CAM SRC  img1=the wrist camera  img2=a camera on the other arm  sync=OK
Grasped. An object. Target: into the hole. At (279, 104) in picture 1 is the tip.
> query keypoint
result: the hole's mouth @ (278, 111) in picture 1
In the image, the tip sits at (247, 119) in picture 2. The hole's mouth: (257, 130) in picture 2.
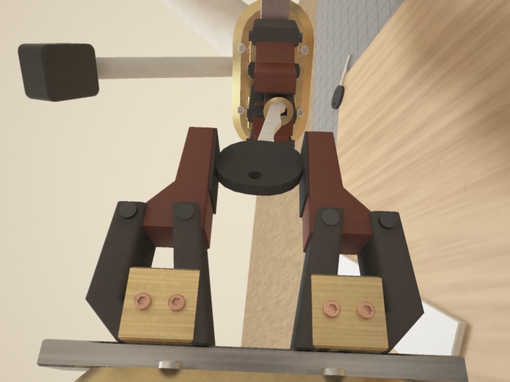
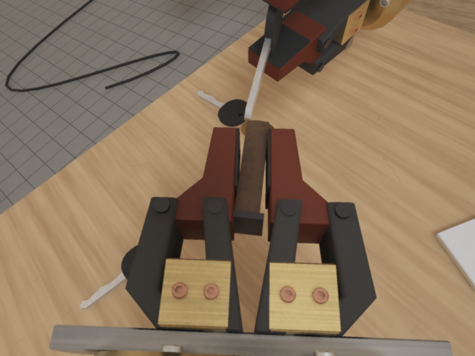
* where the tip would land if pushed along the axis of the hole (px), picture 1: (279, 101)
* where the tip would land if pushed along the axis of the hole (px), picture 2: (245, 129)
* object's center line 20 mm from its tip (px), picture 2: (260, 72)
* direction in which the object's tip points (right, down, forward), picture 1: [0.18, -0.57, 0.81]
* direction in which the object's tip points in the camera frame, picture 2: [-0.25, 0.92, -0.31]
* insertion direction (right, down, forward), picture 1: [0.03, -0.47, 0.88]
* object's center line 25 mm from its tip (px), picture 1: (270, 134)
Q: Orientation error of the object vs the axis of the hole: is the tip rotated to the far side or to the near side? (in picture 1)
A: near side
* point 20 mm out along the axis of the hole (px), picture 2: (263, 86)
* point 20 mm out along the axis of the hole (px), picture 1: (279, 128)
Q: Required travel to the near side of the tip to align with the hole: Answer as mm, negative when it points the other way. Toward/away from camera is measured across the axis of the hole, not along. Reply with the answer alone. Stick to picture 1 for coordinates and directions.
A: -4.2
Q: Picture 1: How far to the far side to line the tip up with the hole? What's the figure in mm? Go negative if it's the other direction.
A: +4.2
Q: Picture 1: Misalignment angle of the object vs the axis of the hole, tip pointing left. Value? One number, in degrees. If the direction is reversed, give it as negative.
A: -10
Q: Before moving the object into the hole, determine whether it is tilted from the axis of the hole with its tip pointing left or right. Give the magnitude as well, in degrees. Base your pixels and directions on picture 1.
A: right, 10°
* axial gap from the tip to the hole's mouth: 4.4 mm
